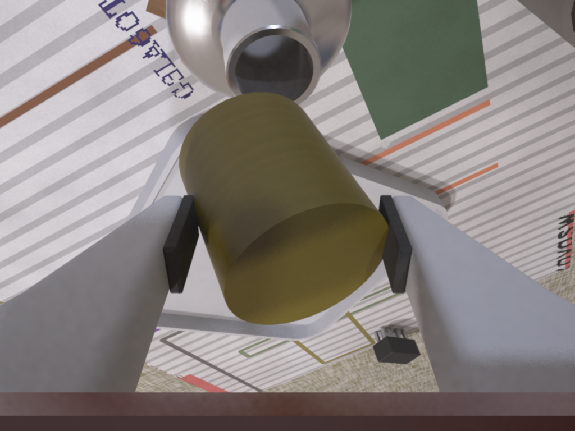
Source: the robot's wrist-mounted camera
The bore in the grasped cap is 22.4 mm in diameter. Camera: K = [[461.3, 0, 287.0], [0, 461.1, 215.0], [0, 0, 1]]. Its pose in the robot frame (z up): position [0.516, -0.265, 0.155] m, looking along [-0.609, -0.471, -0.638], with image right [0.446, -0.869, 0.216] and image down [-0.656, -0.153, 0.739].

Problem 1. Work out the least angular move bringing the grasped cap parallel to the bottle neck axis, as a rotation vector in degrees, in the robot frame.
[-11, -7, 0]

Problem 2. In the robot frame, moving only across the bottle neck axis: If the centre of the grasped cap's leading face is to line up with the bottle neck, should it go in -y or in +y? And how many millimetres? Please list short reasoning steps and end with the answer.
Move right ≈ 8.7 mm, along [0.56, -0.82, 0.06]
Move away from the camera ≈ -3.0 mm, along [-0.83, -0.56, 0.04]
y: 8.7 × -0.82 + -3.0 × -0.56 = -5.5 mm
Answer: -y, 5.5 mm

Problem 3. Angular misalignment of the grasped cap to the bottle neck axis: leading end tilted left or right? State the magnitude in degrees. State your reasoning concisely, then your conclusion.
Leading end at (248, 154)
30 mm back along its center line: (310, 269)
If it were straight, that would be at (267, 281)
The difference has a component of 43.4 px right
At about 6.57 px/mm, that's 43.4 / 6.57 = 6.6 mm
Its rear end leans asin(6.6 / 30) = 13° that way, so its leading end points left
Answer: Left, 13 degrees

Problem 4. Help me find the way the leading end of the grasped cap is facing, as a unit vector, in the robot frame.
[-0.11, 0.12, -0.99]

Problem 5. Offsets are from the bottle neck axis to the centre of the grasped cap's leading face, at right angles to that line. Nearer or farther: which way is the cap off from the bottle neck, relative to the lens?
Farther

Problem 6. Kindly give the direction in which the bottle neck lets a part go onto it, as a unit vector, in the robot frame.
[0.00, -0.07, -1.00]

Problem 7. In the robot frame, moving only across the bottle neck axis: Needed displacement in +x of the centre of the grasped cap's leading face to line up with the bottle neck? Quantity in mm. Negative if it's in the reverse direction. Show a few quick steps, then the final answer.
Move right ≈ 8.7 mm, along [0.56, -0.82, 0.06]
Move away from the camera ≈ -3.0 mm, along [-0.83, -0.56, 0.04]
x: 8.7 × 0.56 + -3.0 × -0.83 = 7.4 mm
Answer: 7.4
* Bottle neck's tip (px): (274, 73)
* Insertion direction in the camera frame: [-0.15, -0.73, 0.67]
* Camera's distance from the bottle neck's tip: 10.7 cm
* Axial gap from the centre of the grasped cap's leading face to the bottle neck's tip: 22.2 mm
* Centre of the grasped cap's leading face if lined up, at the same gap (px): (290, 133)
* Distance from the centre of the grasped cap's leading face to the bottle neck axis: 9.2 mm
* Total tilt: 13 degrees
